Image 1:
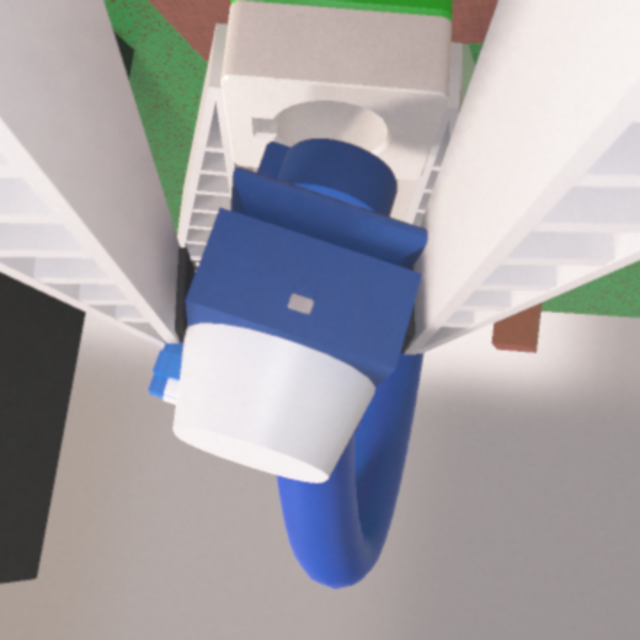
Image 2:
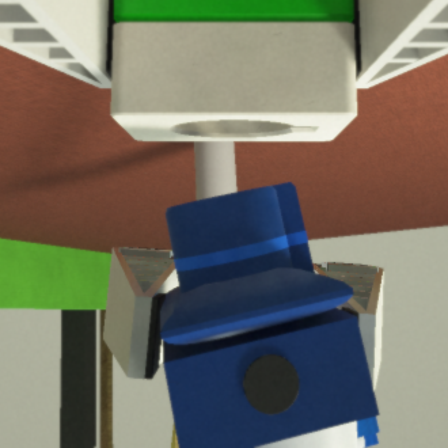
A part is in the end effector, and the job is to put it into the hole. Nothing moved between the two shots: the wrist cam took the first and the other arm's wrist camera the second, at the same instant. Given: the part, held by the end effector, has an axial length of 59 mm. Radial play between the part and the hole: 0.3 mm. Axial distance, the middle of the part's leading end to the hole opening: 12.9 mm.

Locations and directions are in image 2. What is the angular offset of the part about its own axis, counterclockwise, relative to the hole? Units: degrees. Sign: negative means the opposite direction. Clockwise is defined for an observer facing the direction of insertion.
-6

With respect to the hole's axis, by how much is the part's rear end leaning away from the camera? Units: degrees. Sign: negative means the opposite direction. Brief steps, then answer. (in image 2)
If it were straight, the part would be seen about 87° from end-on
It's seen about 89° from end-on
Its rear end leans 89 - 87 = 2° away from the camera, so its tip points toward the camera
Final answer: 2

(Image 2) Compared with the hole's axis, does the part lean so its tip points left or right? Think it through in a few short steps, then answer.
Tip at [219, 196]
30 mm back along its center line: [250, 343]
If it were straight, that would be at [219, 347]
The difference has a component of 30.8 px right
At about 4.95 px/mm, that's 30.8 / 4.95 = 6.2 mm
Its rear end leans asin(6.2 / 30) = 12° that way, so its tip points left
Final answer: Left

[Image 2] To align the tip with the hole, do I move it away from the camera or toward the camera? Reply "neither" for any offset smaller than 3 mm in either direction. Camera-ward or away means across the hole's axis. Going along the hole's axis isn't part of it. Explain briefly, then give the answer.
Image 2: tip at [219, 196], hole at [233, 129]
Image 1: tip at [341, 171], hole at [330, 134]
Let g be the gap along the axis, d the offset away from image 2's camera, and s the offset to the right in image 2
s ≈ -2.8 mm
In image 2 it looks 14.1 mm out along the axis: 0.99 g + 0.14 d = 14.1
In image 1 it looks 6.9 mm out along the axis: 0.87 g - 0.49 d - 0.01 s = 6.9
Solving: g = 13.0 mm, d = 9.0 mm
Final answer: Toward
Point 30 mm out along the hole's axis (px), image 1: [318, 266]
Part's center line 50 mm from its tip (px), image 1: [265, 407]
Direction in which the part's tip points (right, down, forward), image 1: [0.29, -0.92, 0.26]
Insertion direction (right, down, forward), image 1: [0.09, -0.97, 0.24]
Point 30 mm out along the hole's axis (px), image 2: [233, 283]
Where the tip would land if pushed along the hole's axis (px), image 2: [220, 135]
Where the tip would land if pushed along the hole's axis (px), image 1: [346, 113]
